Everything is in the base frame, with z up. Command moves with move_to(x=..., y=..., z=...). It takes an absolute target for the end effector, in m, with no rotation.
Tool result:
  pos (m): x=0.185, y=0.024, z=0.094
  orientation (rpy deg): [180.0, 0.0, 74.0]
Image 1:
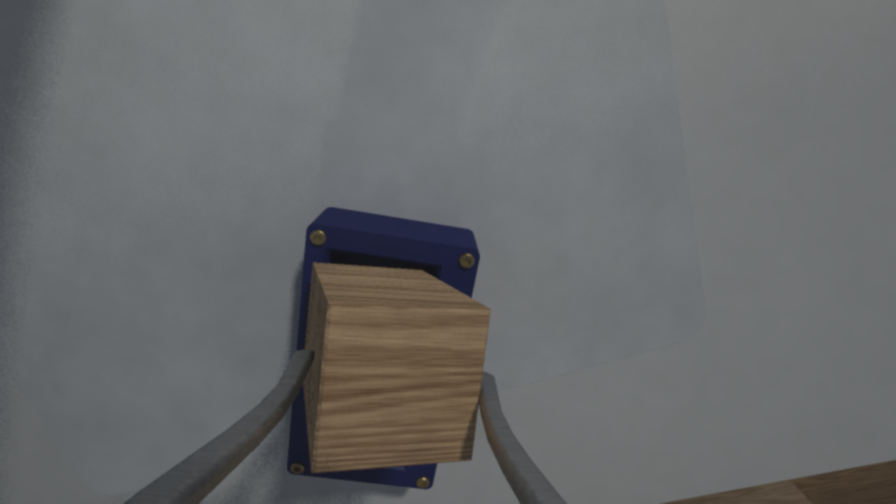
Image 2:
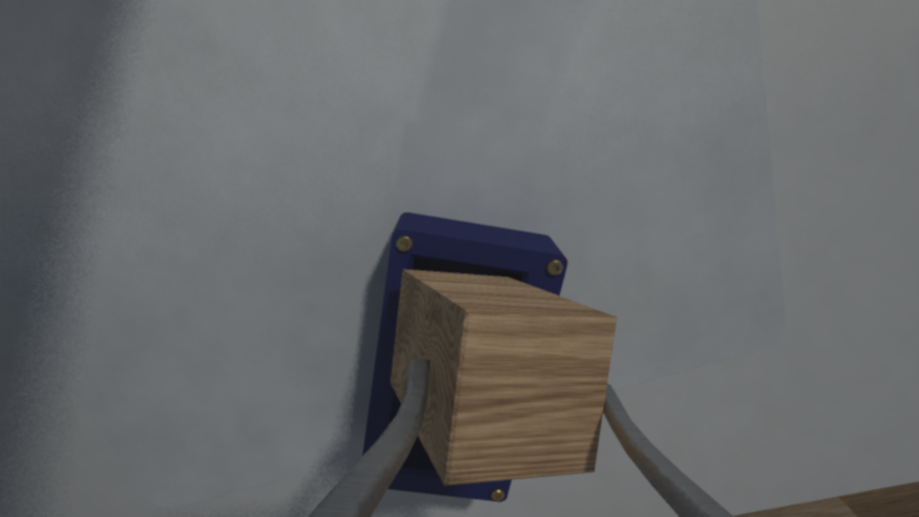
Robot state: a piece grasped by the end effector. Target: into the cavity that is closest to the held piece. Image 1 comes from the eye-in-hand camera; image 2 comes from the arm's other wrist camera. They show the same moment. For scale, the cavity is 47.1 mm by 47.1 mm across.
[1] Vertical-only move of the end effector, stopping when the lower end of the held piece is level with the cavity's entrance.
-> move_to(x=0.185, y=0.024, z=0.083)
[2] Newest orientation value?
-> [180.0, 0.0, 74.0]
